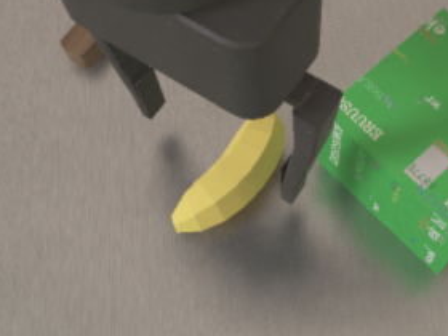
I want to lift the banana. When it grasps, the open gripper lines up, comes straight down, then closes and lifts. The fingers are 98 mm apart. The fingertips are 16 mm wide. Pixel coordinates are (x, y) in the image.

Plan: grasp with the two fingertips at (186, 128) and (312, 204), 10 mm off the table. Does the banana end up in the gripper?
Yes.
